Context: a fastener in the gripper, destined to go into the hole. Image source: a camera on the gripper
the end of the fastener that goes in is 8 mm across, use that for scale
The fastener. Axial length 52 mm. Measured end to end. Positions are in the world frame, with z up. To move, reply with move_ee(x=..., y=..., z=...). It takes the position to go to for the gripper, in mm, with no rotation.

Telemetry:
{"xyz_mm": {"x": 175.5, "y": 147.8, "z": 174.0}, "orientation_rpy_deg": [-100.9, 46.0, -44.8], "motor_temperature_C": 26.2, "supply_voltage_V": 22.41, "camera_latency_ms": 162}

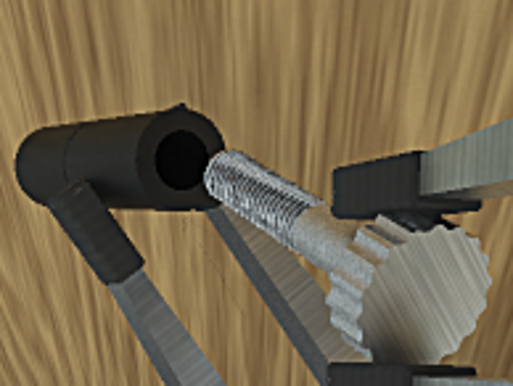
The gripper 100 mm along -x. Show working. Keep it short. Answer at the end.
Now at {"x": 175.5, "y": 147.8, "z": 174.0}
Move by {"x": -100.0, "y": 0.0, "z": 0.0}
x: 175.5 - 100.0 = 75.5
y: 147.8 + 0.0 = 147.8
z: 174.0 + 0.0 = 174.0
Answer: move_ee(x=75.5, y=147.8, z=174.0)
